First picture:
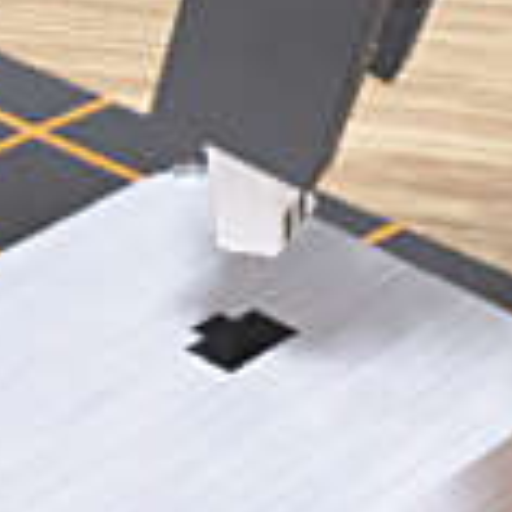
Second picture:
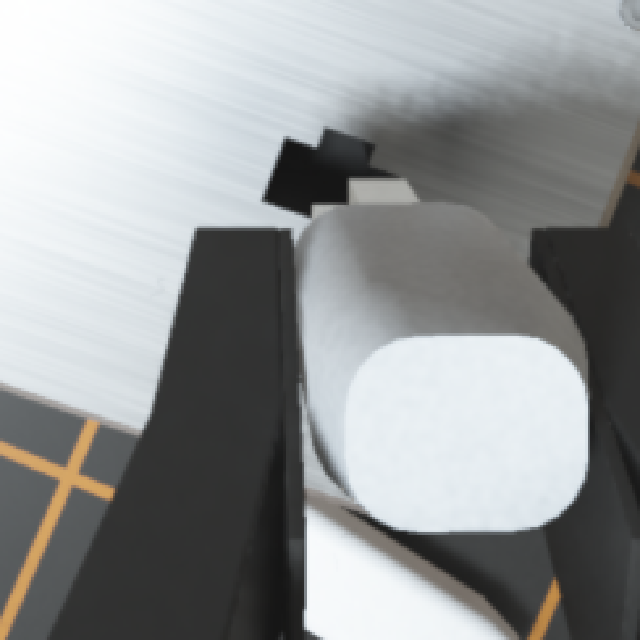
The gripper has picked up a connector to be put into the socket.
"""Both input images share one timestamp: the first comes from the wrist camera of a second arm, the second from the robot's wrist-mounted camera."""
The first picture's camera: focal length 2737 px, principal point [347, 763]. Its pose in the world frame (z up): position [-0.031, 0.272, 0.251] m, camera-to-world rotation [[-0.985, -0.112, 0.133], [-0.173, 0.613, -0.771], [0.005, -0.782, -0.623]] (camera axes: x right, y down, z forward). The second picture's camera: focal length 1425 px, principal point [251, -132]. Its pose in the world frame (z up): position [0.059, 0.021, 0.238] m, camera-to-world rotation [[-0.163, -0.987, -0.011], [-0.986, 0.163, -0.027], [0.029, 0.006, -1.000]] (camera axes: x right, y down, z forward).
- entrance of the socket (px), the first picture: [242, 340]
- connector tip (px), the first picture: [266, 230]
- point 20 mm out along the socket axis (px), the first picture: [251, 178]
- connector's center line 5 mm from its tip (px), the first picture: [265, 187]
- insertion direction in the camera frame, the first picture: [-0.07, 0.74, 0.66]
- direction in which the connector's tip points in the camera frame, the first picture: [0.00, 0.79, 0.62]
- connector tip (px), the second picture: [376, 241]
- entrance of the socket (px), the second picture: [330, 189]
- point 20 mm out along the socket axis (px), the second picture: [343, 264]
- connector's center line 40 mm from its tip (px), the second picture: [456, 411]
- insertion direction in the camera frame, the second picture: [0.00, -0.09, 1.00]
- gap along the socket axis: 12.2 mm
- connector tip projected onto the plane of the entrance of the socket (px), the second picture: [365, 197]
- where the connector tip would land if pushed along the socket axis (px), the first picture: [260, 326]
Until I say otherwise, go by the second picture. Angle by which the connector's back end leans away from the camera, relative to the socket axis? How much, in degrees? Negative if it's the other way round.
-4.8
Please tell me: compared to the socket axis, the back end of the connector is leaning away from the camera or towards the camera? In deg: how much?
towards, 4.8°
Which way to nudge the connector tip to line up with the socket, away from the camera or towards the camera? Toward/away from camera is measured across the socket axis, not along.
towards
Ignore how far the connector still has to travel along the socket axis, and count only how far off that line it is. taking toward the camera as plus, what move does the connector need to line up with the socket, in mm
+1.5 mm
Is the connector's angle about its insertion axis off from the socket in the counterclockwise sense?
Yes.
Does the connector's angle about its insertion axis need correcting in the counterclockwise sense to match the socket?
No.
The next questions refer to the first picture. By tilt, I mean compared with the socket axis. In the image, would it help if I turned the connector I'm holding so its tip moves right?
No
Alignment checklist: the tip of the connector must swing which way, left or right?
left
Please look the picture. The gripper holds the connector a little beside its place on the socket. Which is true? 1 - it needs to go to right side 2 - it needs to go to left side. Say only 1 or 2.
2
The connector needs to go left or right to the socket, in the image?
Left
